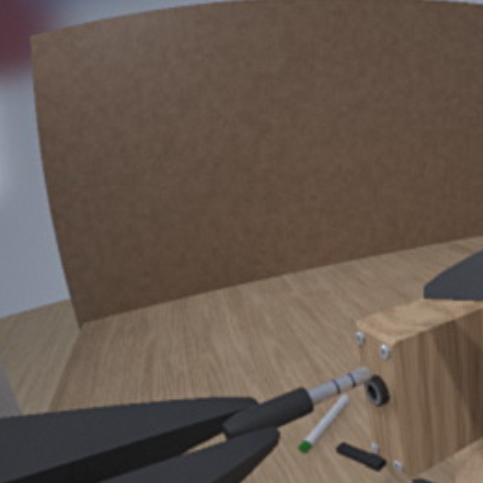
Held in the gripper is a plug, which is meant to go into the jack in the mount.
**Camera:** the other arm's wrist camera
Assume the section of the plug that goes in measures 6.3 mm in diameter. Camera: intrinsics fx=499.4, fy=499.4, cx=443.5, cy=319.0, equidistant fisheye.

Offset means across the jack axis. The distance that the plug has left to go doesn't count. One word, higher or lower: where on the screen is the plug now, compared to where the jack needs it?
higher
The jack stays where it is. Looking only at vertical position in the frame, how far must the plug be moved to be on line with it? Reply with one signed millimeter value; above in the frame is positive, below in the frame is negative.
-7.9 mm
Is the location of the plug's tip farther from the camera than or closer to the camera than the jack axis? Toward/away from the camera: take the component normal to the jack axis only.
closer
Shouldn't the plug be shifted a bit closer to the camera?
No
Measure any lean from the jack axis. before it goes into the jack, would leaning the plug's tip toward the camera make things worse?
no
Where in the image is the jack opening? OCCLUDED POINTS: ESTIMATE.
(372, 392)
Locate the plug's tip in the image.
(368, 373)
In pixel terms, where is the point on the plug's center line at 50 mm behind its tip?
(259, 419)
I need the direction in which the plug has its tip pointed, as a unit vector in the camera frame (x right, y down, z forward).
[0.69, -0.27, 0.67]
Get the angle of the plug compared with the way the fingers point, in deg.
0°
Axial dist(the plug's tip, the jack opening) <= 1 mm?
yes
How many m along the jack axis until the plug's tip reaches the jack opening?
0.0005 m
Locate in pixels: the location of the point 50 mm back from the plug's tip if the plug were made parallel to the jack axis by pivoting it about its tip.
(255, 419)
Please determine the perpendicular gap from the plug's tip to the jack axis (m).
0.0090 m
